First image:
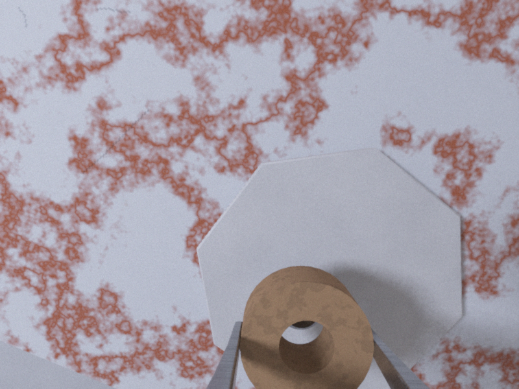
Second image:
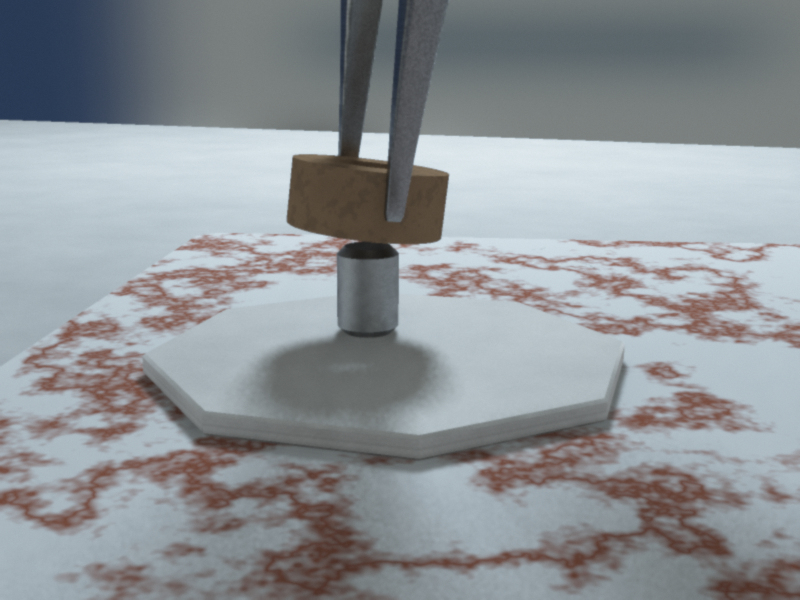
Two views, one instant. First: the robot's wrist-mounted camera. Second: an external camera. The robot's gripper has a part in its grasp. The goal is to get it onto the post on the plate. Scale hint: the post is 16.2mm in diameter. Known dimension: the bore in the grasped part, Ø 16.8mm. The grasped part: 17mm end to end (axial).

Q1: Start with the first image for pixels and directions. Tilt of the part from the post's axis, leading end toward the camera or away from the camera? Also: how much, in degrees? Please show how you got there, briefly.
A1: If it were straight, the part would be seen about 33° from end-on
It's seen about 26° from end-on
Its back end leans 33 - 26 = 7° toward the camera, so its leading end points away from the camera
Answer: away, 7 deg
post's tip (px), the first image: (301,313)
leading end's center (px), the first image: (300,321)
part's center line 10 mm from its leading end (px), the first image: (303,335)
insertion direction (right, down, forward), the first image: [0.02, -0.19, 0.98]
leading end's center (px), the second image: (364,229)
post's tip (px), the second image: (367,245)
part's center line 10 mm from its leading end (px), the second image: (368,191)
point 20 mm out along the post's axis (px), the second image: (367,168)
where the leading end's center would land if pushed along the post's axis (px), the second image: (364,245)
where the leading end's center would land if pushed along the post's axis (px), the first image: (298,314)
